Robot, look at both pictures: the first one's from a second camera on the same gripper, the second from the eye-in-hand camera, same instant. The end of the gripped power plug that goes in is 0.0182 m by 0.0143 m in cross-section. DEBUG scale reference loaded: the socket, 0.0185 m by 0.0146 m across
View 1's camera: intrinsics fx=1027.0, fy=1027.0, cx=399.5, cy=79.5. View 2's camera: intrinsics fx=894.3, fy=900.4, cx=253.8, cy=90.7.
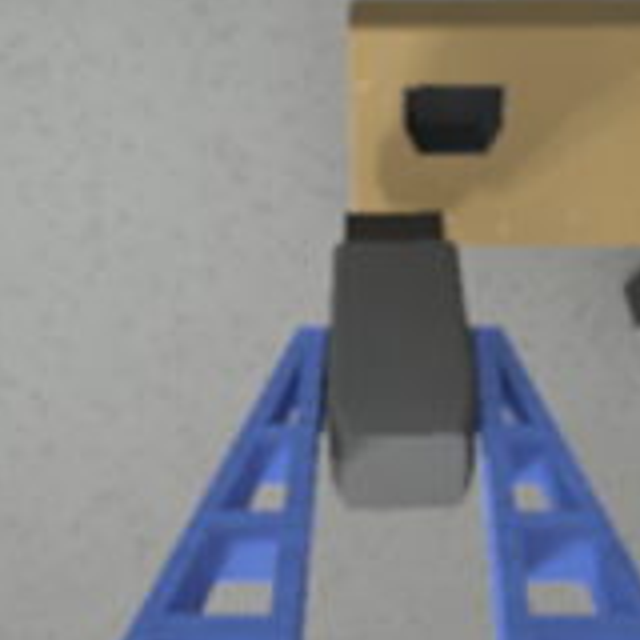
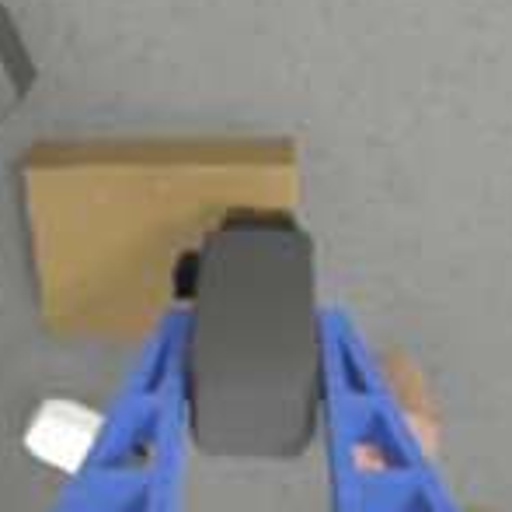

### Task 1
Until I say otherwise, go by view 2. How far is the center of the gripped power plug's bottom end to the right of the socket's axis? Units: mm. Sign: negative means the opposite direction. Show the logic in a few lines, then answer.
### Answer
Leading end at (259, 235), socket at (211, 275)
Gap along the axis ≈ 11.3 mm
Pushed straight in, it lands at (259, 205)
Its miss has a component of 45.3 px to the right
Scale that way ≈ 4.3 px/mm
Offset = 45.3 / 4.3 = 10.5 mm
Answer: 10.5
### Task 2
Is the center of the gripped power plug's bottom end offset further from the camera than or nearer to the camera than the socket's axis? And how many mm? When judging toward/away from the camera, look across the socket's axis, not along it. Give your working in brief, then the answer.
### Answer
View 2: leading end at (259, 235), socket at (211, 275)
View 1: leading end at (393, 241), socket at (453, 120)
Let g be the gap along the axis, d the offset away from view 2's camera, and s the offset to the right in view 2
s ≈ 10.5 mm
In view 2 it looks -9.0 mm out along the axis: 0.62 g + 0.78 d - 0.03 s = -9.0
In view 1 it looks 21.6 mm out along the axis: 0.49 g - 0.86 d - 0.12 s = 21.6
Solving: g = 11.3 mm, d = -20.1 mm
Answer: nearer, 20.1 mm
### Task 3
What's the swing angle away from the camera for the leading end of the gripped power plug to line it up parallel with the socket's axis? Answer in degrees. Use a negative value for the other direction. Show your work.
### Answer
If it were straight, the gripped power plug would be seen about 36° from end-on
It's seen about 34° from end-on
Its rear end leans 36 - 34 = 2° nearer to the camera, so its leading end points further from the camera
Answer: -2
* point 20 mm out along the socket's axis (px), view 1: (458, 177)
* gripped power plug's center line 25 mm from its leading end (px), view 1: (397, 334)
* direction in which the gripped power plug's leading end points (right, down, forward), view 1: [-0.03, -0.48, 0.87]
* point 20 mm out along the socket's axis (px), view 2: (207, 334)
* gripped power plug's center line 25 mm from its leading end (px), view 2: (256, 310)
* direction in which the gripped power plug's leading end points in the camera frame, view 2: [0.03, -0.42, 0.91]
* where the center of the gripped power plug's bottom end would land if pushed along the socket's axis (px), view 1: (394, 207)
